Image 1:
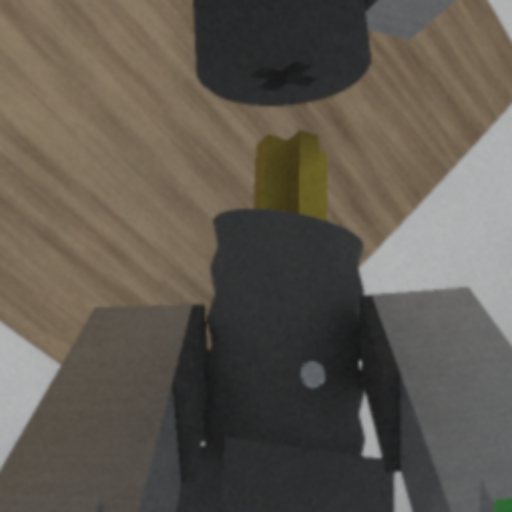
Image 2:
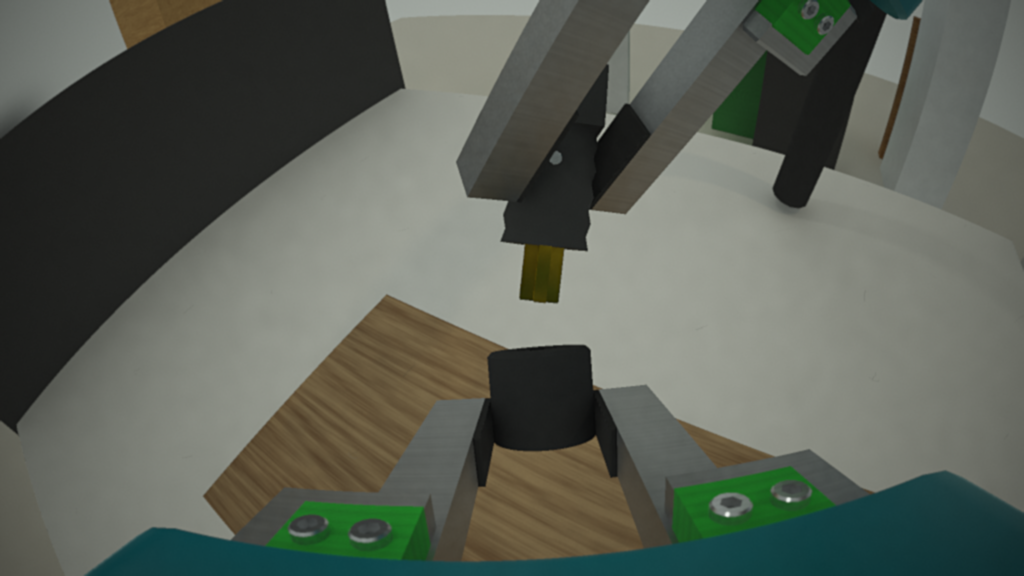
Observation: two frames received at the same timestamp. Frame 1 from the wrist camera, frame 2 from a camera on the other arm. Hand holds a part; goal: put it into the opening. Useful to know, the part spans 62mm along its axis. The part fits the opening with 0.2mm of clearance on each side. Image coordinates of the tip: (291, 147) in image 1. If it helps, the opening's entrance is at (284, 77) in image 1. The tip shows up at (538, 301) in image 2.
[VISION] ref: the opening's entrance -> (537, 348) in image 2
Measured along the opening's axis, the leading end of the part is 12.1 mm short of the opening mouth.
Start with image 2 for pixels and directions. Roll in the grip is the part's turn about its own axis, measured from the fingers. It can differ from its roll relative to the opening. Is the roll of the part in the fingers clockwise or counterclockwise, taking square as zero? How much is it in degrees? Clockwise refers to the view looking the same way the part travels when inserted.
30° clockwise
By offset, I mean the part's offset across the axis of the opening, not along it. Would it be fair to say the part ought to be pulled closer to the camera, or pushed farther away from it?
pushed
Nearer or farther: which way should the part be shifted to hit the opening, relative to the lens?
Farther
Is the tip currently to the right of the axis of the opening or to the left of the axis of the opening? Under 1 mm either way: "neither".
right
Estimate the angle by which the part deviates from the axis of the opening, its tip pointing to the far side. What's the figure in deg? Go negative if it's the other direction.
6
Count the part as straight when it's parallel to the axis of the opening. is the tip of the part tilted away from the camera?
yes
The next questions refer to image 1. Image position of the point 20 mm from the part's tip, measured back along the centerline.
(289, 275)
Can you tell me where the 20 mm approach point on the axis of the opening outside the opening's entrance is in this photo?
(295, 204)
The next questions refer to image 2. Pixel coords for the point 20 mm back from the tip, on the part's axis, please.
(546, 222)
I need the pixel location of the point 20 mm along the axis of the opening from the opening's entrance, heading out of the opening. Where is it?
(531, 271)
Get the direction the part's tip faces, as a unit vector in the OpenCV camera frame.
[-0.11, 0.99, 0.05]
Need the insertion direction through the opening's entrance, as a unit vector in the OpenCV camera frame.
[0.08, 0.99, -0.07]
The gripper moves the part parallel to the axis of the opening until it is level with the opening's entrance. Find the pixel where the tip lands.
(542, 349)
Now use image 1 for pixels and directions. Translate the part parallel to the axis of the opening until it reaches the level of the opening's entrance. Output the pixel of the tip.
(285, 70)
